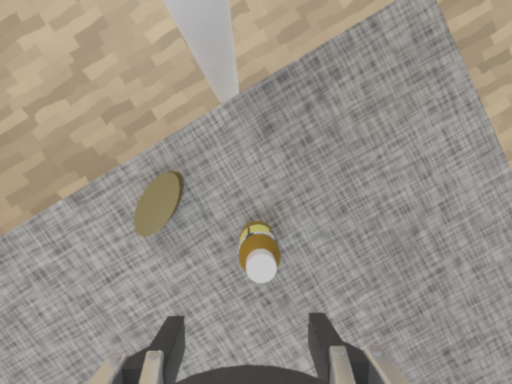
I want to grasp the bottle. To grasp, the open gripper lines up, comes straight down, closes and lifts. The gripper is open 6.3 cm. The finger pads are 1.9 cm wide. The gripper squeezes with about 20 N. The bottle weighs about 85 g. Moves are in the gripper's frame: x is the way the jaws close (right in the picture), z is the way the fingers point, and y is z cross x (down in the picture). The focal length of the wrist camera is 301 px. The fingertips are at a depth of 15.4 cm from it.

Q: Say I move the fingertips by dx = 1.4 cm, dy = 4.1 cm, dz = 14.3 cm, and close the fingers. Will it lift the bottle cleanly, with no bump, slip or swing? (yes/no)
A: no

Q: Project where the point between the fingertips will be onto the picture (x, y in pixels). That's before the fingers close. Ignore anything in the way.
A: (260, 282)

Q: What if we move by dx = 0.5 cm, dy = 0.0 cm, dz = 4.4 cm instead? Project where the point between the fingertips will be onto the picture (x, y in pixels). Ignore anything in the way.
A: (254, 290)

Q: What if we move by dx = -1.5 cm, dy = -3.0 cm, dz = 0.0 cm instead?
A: (215, 275)

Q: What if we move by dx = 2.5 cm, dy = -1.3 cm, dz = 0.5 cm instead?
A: (293, 300)

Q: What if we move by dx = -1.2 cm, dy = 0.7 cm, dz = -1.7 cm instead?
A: (220, 368)
